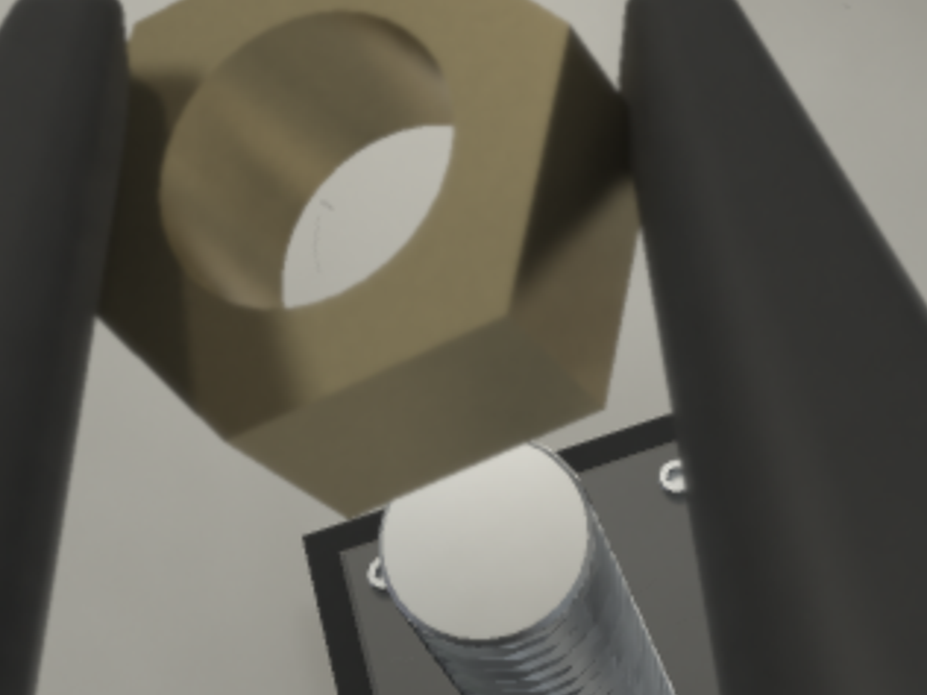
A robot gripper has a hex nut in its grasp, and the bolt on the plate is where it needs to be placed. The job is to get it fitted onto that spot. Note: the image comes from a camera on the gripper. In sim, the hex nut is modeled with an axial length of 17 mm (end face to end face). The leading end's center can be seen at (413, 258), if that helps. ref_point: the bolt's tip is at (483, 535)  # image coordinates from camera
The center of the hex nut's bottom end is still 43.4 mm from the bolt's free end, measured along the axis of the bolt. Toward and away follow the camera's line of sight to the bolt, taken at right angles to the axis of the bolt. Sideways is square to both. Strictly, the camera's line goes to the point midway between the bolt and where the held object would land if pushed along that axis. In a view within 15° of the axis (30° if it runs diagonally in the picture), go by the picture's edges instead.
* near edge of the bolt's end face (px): (530, 625)
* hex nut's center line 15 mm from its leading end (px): (316, 167)
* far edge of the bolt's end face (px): (439, 451)
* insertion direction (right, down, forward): [0.27, 0.55, 0.79]
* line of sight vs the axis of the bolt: 24°
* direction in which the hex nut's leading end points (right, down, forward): [0.44, 0.45, 0.77]
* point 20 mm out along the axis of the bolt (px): (431, 444)
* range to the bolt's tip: 16.9 cm
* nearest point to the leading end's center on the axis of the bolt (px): (353, 308)
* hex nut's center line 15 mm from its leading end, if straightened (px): (357, 145)

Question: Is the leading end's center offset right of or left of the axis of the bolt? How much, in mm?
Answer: right, 5.3 mm

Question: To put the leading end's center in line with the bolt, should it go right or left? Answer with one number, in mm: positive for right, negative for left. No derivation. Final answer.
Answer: -5.3

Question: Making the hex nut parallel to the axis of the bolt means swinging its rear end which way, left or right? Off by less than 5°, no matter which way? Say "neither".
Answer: right

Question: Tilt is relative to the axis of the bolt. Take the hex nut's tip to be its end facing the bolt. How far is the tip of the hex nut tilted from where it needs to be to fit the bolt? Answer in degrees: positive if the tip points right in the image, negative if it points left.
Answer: +11°

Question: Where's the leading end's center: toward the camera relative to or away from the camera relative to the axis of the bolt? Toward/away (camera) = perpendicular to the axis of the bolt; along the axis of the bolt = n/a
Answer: away

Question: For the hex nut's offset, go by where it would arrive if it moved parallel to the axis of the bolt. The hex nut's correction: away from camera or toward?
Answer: Toward the camera.
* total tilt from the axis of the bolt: 11°
